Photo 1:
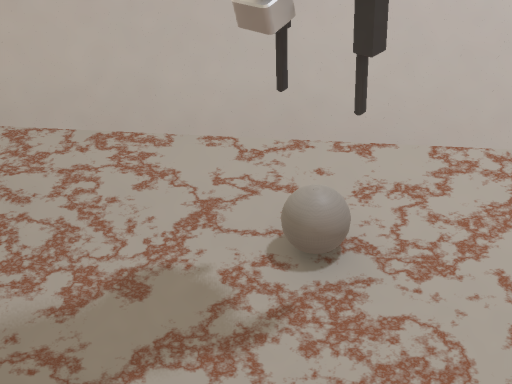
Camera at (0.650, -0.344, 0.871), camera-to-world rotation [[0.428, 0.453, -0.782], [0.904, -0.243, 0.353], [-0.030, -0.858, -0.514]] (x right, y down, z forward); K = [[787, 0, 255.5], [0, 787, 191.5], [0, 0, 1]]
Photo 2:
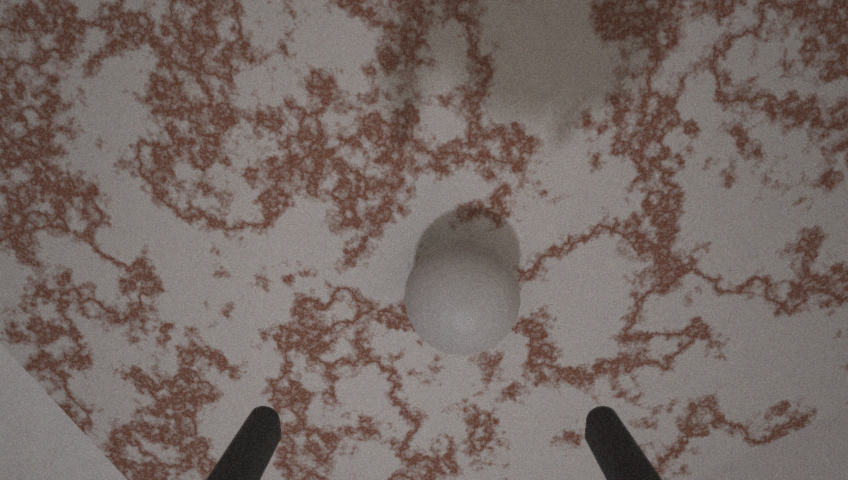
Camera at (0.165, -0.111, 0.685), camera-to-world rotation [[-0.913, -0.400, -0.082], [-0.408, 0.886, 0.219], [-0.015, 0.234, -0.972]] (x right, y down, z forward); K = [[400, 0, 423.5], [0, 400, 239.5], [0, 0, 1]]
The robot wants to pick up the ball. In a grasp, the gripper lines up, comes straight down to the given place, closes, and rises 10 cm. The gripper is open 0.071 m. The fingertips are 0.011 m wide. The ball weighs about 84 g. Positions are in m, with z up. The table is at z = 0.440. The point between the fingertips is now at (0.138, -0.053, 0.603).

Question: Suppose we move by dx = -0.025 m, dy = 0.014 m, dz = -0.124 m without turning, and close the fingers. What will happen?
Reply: It's held firmly, and lifts cleanly.

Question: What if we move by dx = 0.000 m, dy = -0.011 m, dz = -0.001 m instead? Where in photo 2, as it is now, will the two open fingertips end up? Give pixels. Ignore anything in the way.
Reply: (301, 379) and (604, 379)

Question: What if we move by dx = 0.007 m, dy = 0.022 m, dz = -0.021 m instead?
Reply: (262, 424) and (499, 425)

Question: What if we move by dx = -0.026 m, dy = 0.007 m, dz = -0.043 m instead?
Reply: (390, 381) and (594, 381)
